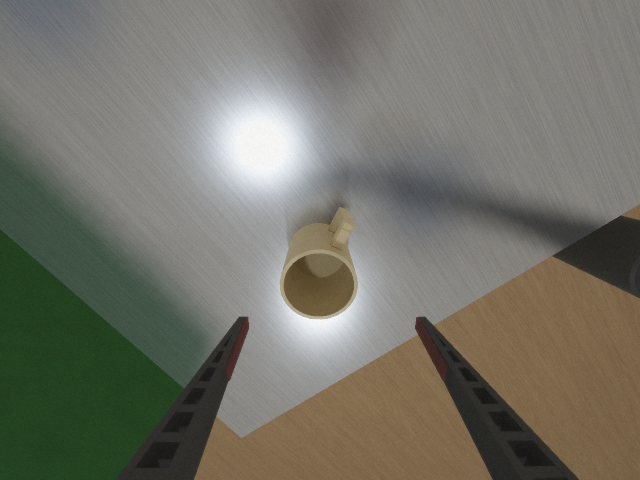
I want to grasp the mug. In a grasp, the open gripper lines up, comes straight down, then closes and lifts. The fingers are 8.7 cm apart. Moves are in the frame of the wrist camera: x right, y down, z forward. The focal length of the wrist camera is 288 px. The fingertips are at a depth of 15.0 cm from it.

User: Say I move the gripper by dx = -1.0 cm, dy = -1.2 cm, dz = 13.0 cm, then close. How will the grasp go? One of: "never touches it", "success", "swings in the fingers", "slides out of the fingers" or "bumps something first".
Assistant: success

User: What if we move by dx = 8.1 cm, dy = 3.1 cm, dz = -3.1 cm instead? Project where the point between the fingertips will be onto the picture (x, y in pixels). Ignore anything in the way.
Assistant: (529, 419)

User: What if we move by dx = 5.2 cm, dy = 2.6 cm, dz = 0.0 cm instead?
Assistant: (431, 371)

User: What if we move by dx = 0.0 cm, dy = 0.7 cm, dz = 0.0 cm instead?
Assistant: (332, 335)

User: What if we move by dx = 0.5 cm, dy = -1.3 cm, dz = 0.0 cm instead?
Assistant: (342, 298)

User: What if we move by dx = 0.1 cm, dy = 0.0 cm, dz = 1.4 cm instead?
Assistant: (333, 315)

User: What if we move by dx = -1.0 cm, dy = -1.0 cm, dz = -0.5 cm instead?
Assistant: (312, 305)

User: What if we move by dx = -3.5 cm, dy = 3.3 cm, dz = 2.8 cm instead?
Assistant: (273, 362)

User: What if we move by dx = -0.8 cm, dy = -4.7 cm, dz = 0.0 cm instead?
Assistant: (317, 233)
